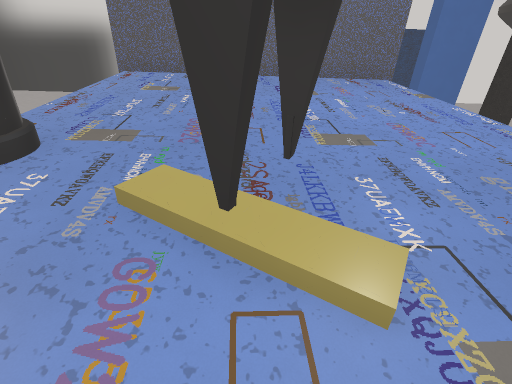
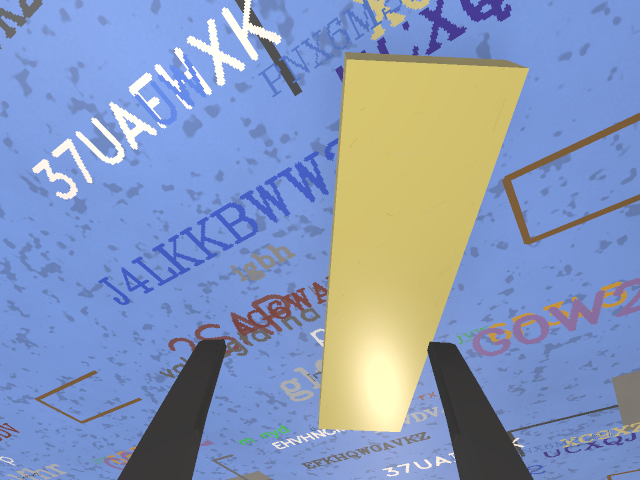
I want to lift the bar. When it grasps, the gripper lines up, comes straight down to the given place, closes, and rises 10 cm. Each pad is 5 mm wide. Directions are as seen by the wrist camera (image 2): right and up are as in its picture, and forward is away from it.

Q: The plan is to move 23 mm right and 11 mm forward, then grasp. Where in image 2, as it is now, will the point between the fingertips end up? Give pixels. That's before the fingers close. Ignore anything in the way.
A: (389, 333)

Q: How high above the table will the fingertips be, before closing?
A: 16 mm

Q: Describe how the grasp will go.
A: The fingers miss it, and close on air.

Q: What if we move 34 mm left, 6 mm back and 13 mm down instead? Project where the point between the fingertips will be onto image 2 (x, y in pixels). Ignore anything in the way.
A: (220, 391)

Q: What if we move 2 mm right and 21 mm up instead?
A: (332, 282)

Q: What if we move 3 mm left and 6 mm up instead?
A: (316, 328)

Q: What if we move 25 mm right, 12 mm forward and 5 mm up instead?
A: (393, 320)

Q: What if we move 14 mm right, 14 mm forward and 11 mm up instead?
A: (363, 304)

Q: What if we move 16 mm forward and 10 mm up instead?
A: (325, 305)
